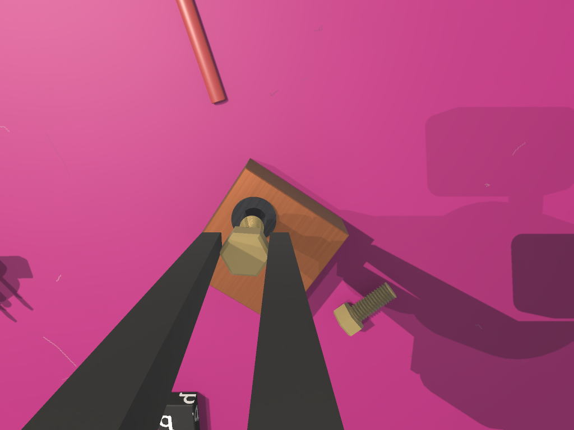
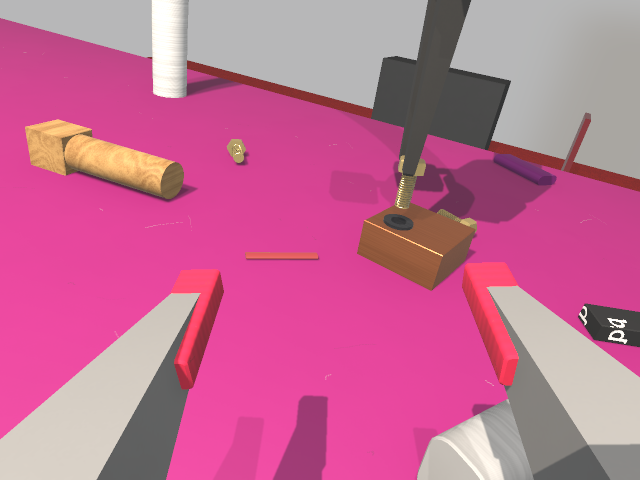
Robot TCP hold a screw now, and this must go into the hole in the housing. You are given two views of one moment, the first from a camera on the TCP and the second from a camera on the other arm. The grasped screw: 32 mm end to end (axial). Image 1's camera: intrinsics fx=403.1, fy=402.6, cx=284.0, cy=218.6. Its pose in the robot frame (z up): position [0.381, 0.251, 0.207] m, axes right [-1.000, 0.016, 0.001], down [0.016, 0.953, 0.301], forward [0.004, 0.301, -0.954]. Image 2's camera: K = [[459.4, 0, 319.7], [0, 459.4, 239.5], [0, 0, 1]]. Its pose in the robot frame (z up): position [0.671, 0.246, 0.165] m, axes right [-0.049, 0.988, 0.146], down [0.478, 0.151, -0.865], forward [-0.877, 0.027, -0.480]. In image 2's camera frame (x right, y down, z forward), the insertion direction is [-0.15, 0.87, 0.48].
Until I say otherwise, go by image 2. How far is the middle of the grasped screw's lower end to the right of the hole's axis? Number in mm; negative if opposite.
-1
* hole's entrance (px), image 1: (253, 219)
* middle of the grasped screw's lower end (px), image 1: (252, 226)
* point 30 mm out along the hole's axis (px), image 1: (248, 244)
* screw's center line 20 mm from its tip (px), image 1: (248, 243)
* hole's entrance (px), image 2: (398, 220)
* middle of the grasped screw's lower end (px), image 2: (401, 205)
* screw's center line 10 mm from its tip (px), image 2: (405, 191)
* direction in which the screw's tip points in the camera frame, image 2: [-0.14, 0.87, 0.48]
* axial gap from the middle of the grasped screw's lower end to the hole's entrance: 11 mm
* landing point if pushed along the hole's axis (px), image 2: (398, 220)
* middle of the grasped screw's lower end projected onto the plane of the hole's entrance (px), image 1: (253, 218)
